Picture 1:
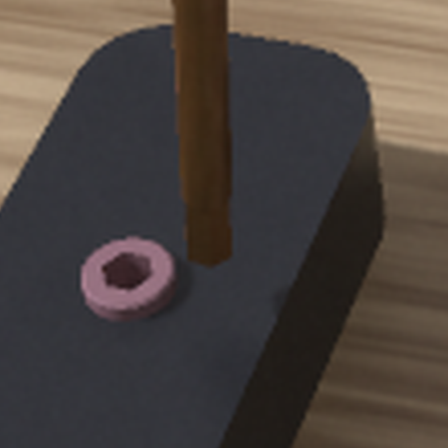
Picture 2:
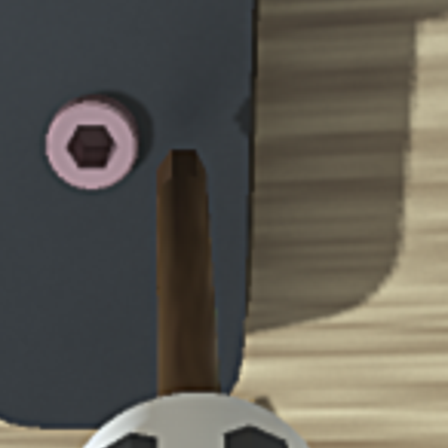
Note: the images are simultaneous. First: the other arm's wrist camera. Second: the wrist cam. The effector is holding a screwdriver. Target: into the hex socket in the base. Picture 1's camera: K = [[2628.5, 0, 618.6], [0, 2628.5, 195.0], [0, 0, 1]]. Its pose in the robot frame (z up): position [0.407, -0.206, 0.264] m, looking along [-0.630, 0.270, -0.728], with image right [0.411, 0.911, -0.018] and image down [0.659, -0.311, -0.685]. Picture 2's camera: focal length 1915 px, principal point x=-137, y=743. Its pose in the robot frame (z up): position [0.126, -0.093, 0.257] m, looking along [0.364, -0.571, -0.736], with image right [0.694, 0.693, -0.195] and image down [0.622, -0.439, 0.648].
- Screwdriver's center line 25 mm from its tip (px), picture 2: x=184, y=248
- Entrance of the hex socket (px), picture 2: x=91, y=147
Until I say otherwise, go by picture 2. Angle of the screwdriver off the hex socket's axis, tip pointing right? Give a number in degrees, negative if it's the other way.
-4
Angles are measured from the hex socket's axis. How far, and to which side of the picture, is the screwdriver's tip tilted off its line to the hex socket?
4° to the left
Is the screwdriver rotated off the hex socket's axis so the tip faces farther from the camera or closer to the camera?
Farther
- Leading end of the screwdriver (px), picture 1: x=209, y=252
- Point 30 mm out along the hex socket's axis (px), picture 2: x=63, y=256
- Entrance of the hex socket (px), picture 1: x=127, y=271
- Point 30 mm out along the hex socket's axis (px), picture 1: x=86, y=95
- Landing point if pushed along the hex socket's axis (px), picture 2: x=185, y=146
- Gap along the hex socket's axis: 6.6 mm
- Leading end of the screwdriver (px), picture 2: x=181, y=169
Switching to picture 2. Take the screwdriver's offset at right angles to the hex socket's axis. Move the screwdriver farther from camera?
Yes
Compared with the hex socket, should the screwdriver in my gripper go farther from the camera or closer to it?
It should go farther from the camera.
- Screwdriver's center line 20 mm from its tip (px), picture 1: x=204, y=129
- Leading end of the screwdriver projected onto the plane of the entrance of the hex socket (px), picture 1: x=216, y=289
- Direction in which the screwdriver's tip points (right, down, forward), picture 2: [0.12, -0.59, 0.80]
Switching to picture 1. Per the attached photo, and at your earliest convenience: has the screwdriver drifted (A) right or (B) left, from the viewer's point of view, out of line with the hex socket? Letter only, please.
A
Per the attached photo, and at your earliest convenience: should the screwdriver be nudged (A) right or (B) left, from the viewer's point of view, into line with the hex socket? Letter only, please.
B
